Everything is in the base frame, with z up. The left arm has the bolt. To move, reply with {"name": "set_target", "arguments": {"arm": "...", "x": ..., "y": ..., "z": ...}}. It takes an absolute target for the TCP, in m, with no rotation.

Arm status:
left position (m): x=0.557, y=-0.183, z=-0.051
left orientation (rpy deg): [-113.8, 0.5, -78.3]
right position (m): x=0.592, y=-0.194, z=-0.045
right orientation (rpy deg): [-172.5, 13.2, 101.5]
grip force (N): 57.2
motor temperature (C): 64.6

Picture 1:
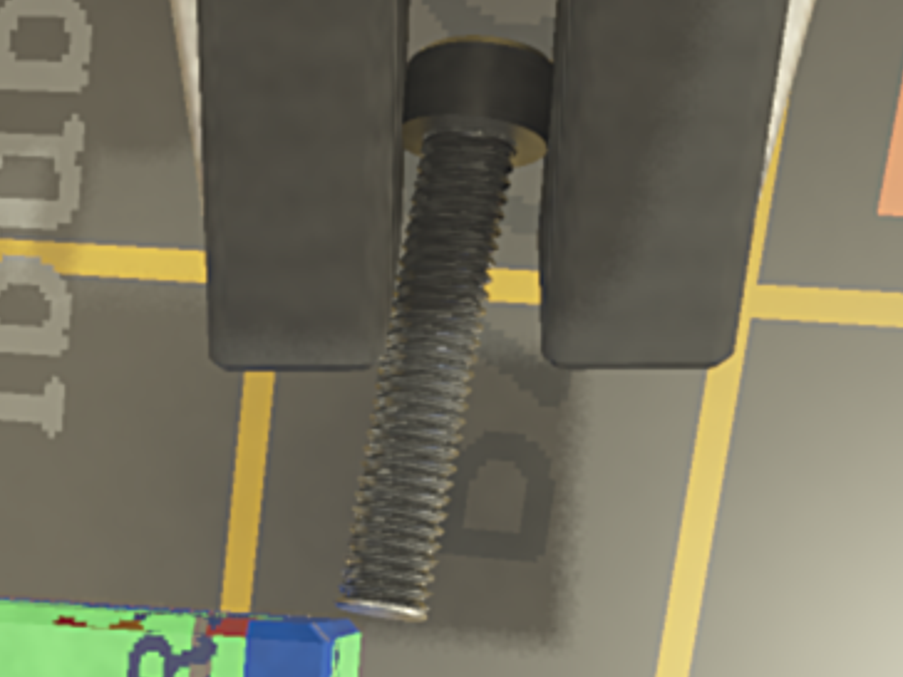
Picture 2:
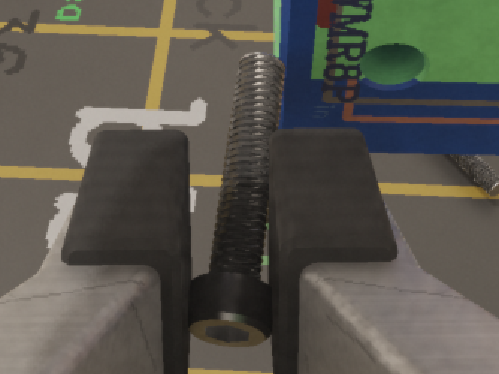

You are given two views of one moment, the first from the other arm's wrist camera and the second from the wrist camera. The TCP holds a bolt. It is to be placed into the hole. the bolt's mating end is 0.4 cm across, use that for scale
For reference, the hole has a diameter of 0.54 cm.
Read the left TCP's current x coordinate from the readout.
0.557
